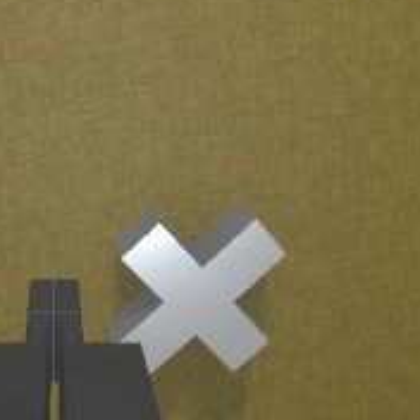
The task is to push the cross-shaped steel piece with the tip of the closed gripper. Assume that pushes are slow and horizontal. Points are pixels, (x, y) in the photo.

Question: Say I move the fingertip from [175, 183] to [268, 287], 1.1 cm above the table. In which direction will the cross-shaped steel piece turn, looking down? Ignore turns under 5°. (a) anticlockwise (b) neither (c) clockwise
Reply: c
